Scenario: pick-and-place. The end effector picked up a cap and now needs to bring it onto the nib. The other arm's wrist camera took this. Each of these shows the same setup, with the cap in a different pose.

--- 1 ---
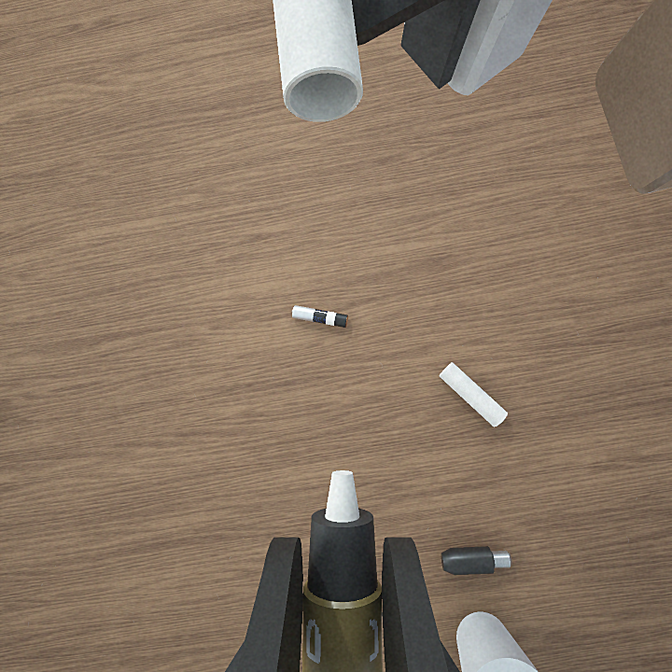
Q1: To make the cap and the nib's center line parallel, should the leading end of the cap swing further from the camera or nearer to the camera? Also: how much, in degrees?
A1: 0°

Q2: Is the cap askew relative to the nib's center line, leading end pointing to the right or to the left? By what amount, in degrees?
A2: Right, 7°

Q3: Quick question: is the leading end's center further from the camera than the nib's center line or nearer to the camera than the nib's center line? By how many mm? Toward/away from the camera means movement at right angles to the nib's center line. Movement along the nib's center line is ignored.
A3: 0 mm

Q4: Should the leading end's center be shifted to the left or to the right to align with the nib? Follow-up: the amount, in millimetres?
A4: Right, 3 mm

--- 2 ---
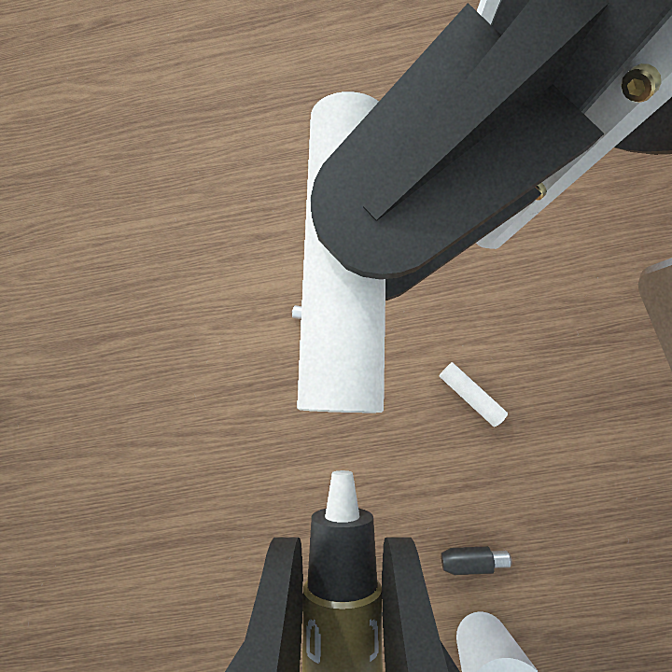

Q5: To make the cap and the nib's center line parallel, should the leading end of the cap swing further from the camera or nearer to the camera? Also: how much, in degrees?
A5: Further, 3°

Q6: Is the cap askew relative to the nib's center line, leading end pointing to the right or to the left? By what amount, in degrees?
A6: Left, 2°

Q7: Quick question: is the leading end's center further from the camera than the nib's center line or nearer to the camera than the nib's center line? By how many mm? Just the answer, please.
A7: 0 mm

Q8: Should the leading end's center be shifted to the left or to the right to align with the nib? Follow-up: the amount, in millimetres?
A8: 0 mm

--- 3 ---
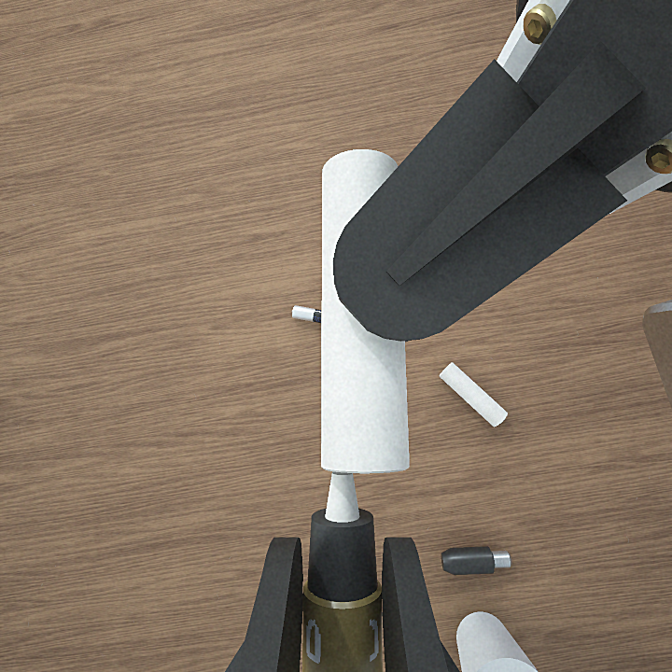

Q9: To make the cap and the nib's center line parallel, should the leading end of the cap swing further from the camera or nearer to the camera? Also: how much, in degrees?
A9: Further, 5°

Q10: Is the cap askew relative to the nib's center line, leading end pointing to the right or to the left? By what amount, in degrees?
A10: Right, 1°

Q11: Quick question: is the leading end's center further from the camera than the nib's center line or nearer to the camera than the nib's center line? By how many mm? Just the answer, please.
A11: 0 mm

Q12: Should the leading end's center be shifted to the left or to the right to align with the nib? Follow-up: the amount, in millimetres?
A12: Left, 4 mm

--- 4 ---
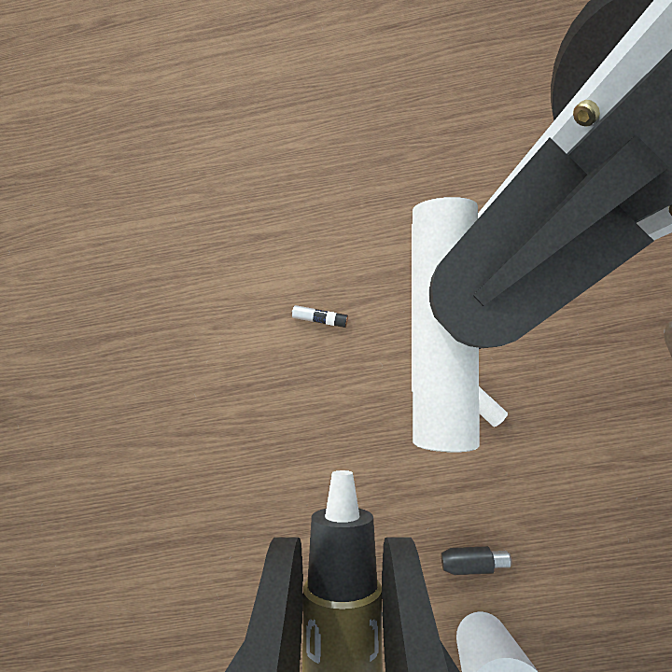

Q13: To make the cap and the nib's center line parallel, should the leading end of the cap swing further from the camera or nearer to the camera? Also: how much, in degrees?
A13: Nearer, 4°

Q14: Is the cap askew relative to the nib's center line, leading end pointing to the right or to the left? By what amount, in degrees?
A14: Left, 1°

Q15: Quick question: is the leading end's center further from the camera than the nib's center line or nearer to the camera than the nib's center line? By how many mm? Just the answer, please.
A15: Further, 28 mm

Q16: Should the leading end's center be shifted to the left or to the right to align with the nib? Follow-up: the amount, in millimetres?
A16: Left, 20 mm

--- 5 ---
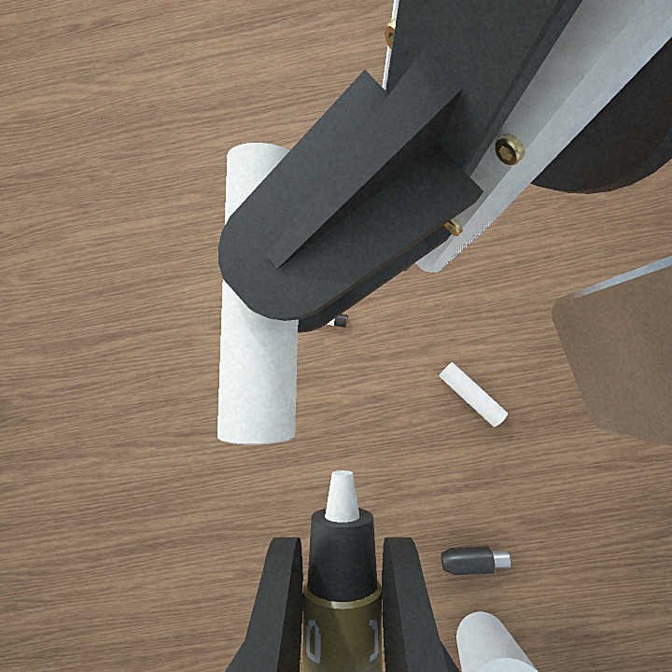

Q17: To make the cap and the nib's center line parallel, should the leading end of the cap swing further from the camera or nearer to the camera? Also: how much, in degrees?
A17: Nearer, 3°

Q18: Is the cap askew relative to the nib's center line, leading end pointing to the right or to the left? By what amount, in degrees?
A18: Left, 1°

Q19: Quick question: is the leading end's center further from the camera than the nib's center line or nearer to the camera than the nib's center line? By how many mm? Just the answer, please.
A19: Further, 12 mm

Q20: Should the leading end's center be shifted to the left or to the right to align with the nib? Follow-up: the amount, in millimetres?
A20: Right, 15 mm

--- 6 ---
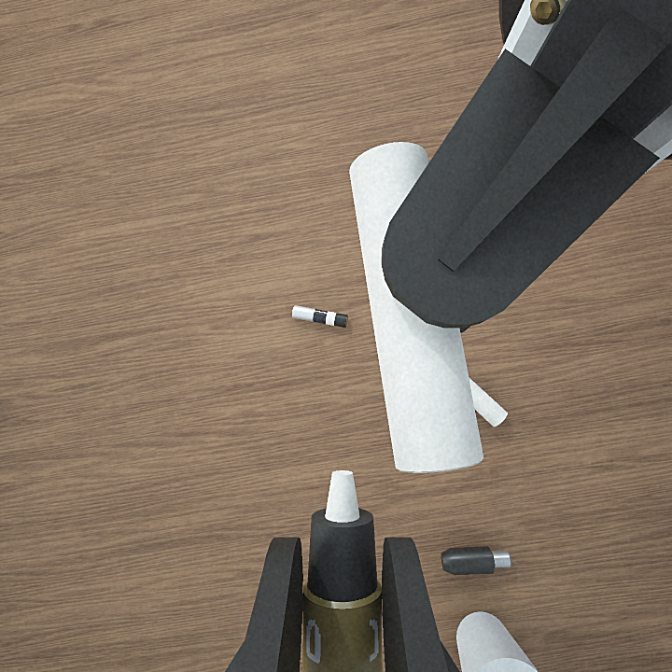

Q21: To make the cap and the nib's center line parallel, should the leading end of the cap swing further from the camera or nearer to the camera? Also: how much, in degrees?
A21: Further, 1°

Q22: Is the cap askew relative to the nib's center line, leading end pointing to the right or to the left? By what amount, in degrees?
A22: Right, 8°

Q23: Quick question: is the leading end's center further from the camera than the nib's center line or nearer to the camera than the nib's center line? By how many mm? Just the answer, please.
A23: Further, 2 mm

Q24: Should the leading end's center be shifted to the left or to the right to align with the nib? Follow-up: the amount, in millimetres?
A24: Left, 16 mm

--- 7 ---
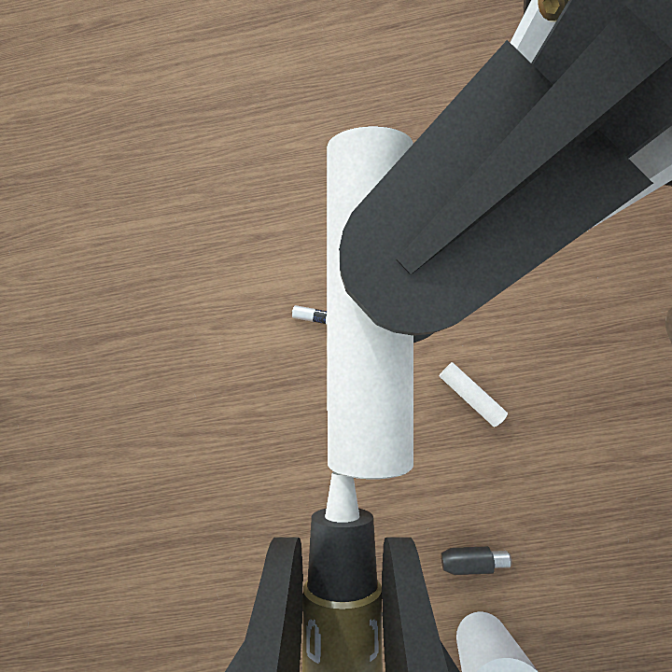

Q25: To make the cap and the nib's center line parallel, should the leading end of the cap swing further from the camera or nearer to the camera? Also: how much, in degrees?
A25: Nearer, 6°

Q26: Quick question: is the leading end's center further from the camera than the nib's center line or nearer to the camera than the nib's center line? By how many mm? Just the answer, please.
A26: Further, 2 mm

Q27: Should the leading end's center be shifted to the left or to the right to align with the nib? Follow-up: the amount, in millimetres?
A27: Left, 5 mm

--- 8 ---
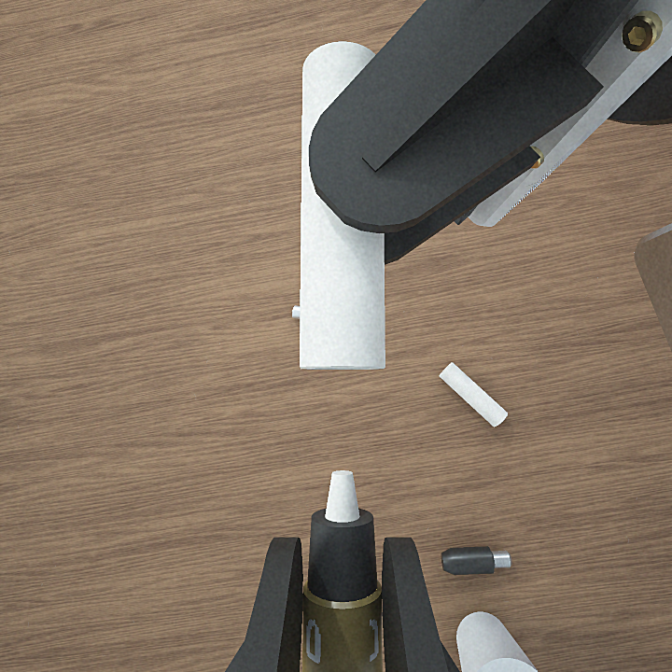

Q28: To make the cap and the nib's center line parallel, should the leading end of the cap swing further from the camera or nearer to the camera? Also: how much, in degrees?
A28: 0°

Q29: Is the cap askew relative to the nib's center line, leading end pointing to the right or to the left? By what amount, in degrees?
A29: 0°

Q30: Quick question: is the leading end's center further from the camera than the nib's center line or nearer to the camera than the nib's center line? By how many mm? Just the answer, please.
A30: 0 mm

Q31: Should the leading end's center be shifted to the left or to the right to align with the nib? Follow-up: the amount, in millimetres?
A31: 0 mm
